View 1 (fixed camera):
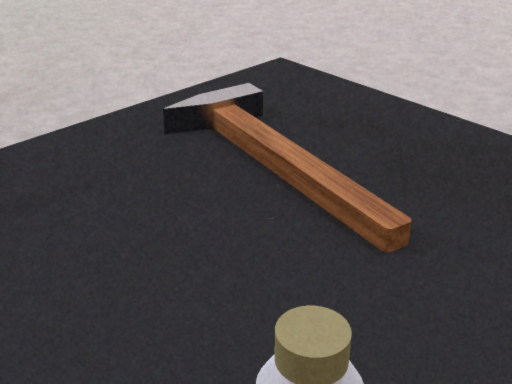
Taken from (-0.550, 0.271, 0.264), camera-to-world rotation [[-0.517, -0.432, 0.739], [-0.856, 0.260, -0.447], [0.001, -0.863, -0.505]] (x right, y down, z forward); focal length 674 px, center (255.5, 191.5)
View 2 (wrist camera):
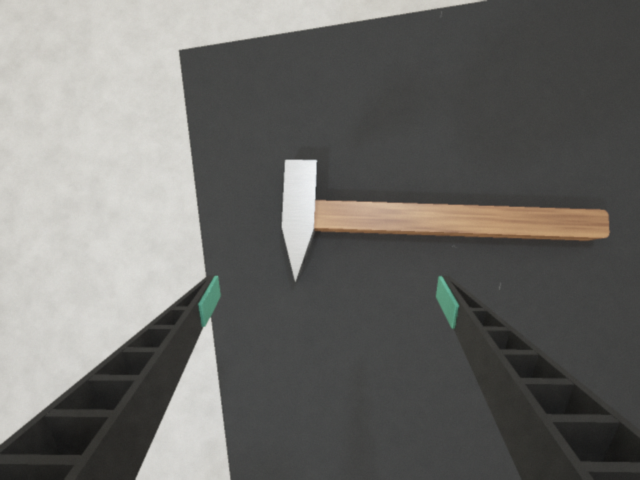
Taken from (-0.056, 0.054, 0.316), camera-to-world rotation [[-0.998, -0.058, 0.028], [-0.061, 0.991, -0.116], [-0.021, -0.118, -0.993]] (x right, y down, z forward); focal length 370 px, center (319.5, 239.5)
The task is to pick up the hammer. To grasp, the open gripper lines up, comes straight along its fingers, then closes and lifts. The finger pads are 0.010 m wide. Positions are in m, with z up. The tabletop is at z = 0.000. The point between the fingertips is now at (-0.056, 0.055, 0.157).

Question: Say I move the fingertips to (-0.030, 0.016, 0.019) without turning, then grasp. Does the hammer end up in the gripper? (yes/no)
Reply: yes

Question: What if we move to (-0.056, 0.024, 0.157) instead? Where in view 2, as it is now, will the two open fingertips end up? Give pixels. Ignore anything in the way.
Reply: (226, 214) and (438, 214)

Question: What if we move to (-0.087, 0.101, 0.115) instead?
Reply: (292, 376) and (470, 378)
